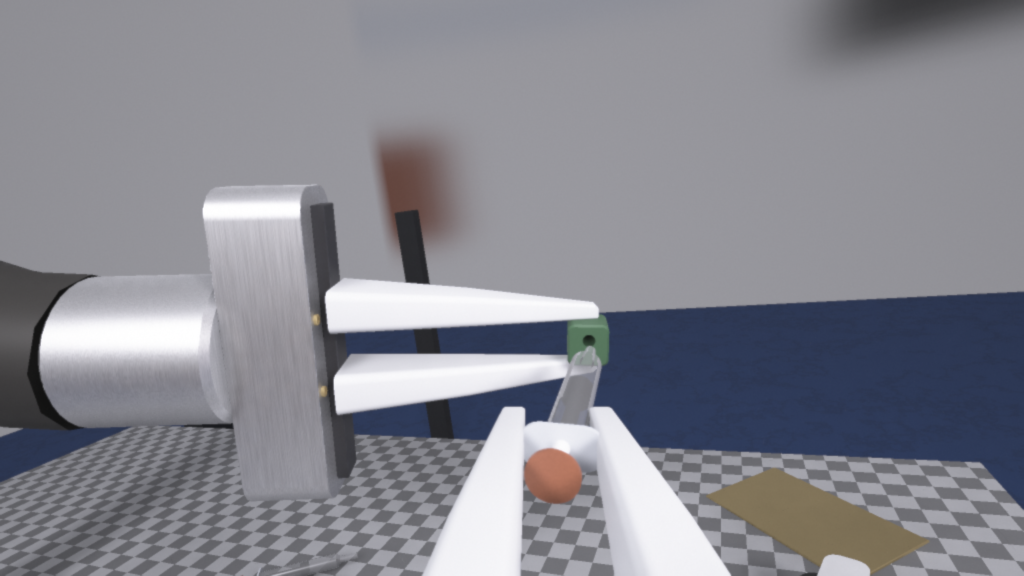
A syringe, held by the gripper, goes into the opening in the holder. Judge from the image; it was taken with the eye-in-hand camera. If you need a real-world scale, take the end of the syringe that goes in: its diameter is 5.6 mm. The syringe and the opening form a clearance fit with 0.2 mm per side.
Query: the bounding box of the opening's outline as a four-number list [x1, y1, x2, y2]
[582, 334, 595, 346]
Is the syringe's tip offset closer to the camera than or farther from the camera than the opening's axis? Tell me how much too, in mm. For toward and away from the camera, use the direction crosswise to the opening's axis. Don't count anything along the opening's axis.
2.1 mm closer
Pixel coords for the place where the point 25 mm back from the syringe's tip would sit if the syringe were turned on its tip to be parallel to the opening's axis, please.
(593, 373)
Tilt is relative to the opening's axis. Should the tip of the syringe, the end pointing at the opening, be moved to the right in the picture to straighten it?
No
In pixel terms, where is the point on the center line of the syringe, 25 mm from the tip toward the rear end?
(584, 371)
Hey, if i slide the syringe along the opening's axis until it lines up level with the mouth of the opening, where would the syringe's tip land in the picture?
(588, 336)
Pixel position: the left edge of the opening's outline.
(582, 341)
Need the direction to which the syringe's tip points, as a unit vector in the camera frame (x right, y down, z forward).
[0.23, -0.20, 0.95]
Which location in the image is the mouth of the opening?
(588, 340)
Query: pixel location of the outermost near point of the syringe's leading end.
(589, 346)
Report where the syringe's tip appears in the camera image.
(590, 351)
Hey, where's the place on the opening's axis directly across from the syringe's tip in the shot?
(591, 355)
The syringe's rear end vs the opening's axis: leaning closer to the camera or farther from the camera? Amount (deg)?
2° closer
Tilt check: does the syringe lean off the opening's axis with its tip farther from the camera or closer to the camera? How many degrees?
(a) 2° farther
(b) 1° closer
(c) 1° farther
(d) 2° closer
a
